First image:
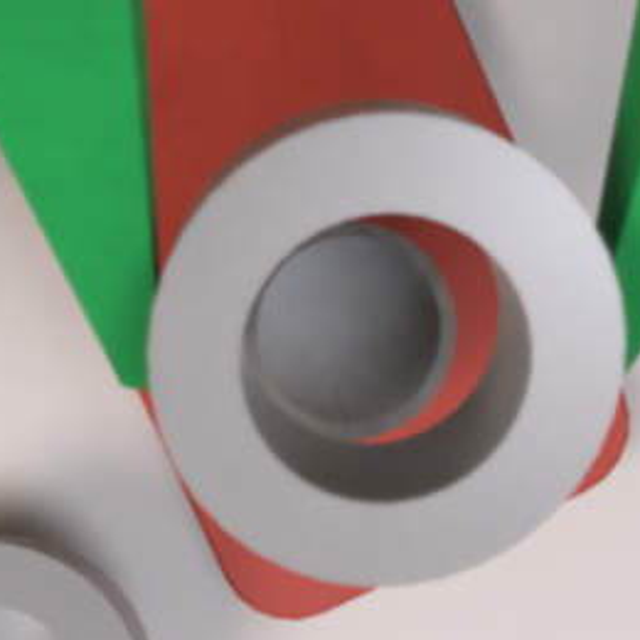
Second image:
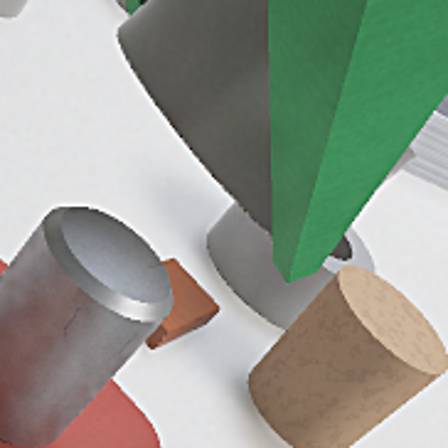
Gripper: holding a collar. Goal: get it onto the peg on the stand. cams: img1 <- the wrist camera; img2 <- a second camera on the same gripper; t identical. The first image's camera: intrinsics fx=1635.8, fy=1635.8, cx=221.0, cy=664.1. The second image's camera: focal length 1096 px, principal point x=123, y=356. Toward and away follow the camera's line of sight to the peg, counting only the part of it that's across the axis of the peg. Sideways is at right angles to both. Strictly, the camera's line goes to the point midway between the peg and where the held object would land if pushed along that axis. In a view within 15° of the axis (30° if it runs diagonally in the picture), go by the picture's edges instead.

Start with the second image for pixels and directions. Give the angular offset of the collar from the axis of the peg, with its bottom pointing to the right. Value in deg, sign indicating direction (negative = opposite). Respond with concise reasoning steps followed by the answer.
Bottom at x=209, y=140
10 mm back along its center line: x=261, y=96
If it were straight, that would be at x=251, y=89
The difference has a component of 12.2 px to the right
At about 6.85 px/mm, that's 12.2 / 6.85 = 1.8 mm
Its top leans asin(1.8 / 10) = 10° that way, so its bottom points to the left
=> -10
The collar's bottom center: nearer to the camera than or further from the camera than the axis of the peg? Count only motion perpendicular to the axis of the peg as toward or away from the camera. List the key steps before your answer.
Bottom at x=209, y=140, peg at x=117, y=253
Gap along the axis ≈ 24.0 mm
Pushed straight on, it lands at x=118, y=251
Its miss has a component of 3.1 px further from the camera
Scale that way ≈ 2.82 px/mm
Offset = 3.1 / 2.82 = 1.1 mm
=> further
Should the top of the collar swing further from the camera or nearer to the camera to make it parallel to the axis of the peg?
nearer
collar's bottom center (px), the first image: x=370, y=318
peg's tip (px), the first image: x=348, y=330
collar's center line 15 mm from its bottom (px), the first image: x=380, y=347
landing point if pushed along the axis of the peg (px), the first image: x=355, y=337
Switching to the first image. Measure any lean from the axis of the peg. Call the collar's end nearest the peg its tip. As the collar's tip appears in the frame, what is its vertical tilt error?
Tip tilted up
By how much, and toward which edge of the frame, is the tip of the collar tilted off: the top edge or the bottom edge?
16° toward the top edge
